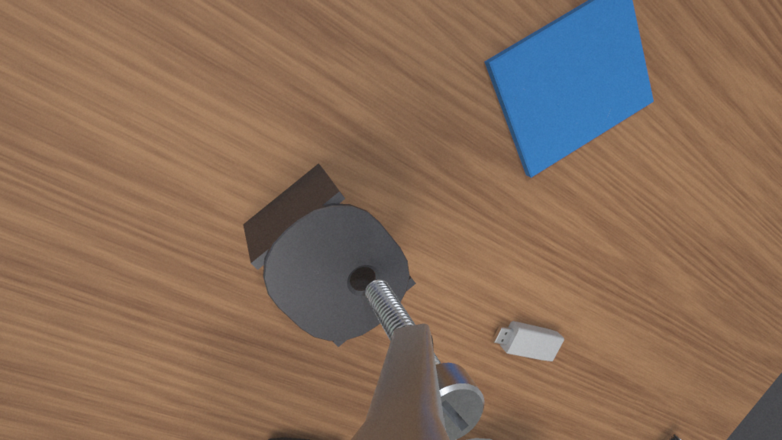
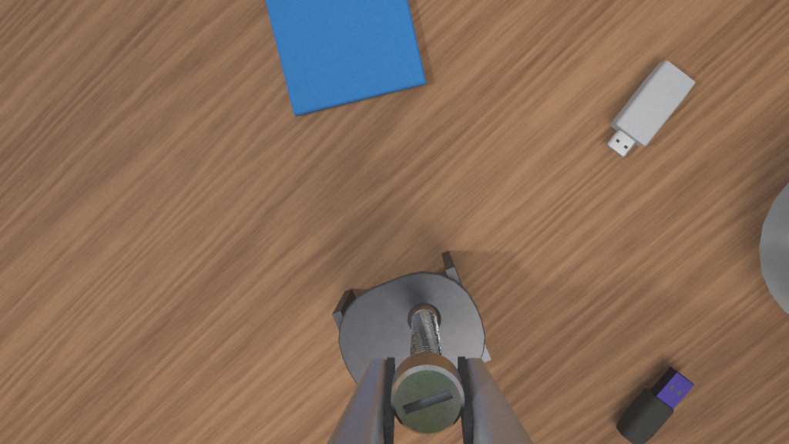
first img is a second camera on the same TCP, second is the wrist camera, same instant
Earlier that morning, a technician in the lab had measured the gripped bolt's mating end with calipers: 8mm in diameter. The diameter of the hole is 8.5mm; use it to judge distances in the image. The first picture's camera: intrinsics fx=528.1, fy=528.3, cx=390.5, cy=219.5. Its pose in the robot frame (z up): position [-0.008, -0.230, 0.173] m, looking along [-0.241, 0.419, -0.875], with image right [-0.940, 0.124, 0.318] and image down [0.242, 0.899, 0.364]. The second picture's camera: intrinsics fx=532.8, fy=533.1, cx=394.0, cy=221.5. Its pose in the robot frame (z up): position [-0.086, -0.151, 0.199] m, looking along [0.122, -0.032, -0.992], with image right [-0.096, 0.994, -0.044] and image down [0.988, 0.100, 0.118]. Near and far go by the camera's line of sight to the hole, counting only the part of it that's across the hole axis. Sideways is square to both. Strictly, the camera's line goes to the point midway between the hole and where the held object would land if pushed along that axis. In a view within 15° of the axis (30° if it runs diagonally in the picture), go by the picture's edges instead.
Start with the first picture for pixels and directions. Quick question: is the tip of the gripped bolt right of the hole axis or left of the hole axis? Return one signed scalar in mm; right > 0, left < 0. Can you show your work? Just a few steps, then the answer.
Tip at (376, 290), hole at (363, 280)
Gap along the axis ≈ 7.9 mm
Pushed straight in, it lands at (369, 278)
Its miss has a component of 6.0 px right
Scale that way ≈ 3.2 px/mm
Offset = 6.0 / 3.2 = 1.9 mm
So: 1.9

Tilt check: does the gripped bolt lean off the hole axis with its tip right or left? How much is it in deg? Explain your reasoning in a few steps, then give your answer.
Tip at (376, 290)
50 mm back along its center line: (444, 400)
If it were straight, that would be at (444, 400)
The difference has a component of 0.0 px right
At about 4.61 px/mm, that's 0.0 / 4.61 = 0.0 mm
Its back end leans asin(0.0 / 50) = 0° that way
So: 0°
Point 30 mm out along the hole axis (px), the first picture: (395, 333)
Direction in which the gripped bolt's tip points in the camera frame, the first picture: [-0.32, -0.36, 0.88]
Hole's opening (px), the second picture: (424, 319)
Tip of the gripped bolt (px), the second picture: (424, 320)
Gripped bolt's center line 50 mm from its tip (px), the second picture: (427, 391)
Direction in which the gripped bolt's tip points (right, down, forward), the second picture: [0.04, -0.12, 0.99]
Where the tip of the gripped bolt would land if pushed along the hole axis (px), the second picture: (424, 313)
